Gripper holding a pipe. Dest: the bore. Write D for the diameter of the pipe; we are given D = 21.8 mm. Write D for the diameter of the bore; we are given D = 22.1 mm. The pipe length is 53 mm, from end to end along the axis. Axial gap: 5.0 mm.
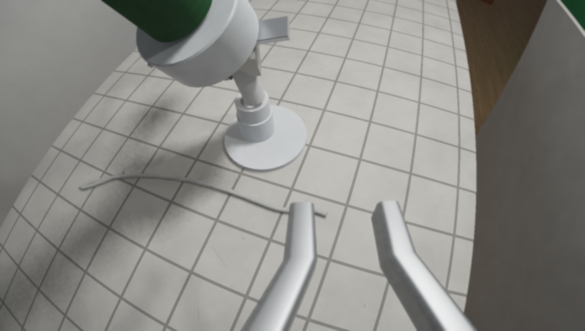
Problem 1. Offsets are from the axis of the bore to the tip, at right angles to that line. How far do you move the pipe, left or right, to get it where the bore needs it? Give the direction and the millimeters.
4 mm left
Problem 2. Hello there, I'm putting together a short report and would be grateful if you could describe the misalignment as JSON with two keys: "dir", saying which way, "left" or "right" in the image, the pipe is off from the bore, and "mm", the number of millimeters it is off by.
{"dir": "right", "mm": 4}
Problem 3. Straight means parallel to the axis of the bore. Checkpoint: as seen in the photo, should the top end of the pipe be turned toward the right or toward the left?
right
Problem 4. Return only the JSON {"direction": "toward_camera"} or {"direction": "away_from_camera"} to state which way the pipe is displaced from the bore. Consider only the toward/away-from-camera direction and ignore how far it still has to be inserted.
{"direction": "toward_camera"}
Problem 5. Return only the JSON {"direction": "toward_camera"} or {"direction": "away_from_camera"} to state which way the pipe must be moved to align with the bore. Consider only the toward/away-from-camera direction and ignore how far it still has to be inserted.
{"direction": "away_from_camera"}
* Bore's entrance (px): (251, 99)
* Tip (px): (254, 98)
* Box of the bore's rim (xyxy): [241, 92, 262, 106]
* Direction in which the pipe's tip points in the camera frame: [0.22, 0.52, 0.83]
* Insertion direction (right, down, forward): [0.05, 0.55, 0.83]
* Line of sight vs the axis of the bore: 47°
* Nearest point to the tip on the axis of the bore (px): (250, 95)
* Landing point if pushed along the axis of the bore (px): (255, 101)
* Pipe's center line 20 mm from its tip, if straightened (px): (252, 83)
